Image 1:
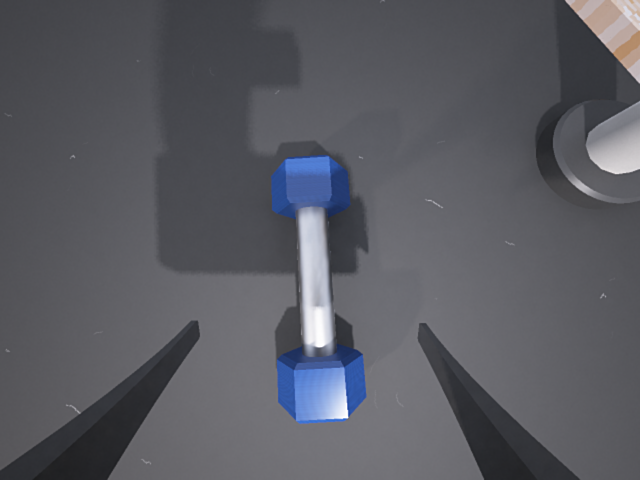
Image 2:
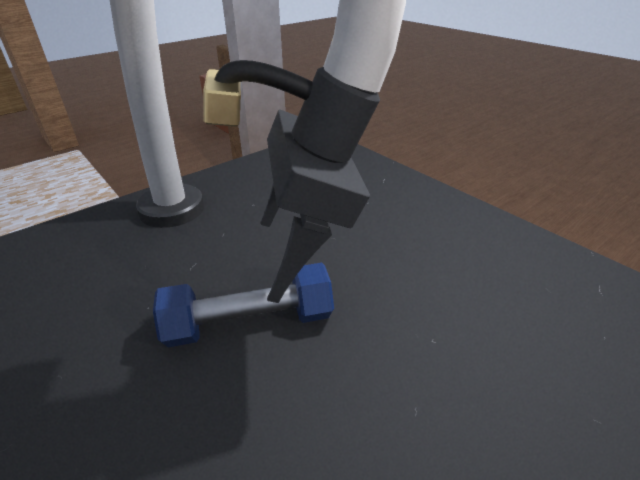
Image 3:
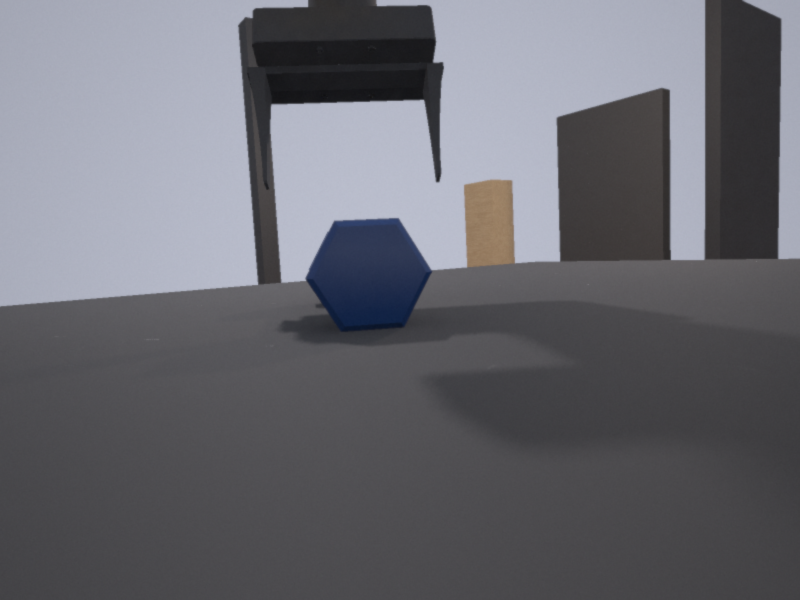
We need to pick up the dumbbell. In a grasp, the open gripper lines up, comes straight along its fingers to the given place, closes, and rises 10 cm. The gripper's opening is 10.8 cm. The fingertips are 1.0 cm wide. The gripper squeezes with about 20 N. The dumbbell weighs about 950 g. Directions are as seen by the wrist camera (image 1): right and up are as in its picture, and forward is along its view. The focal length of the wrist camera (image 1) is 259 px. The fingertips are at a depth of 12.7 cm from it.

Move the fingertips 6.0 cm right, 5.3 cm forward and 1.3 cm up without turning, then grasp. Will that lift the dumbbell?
No.
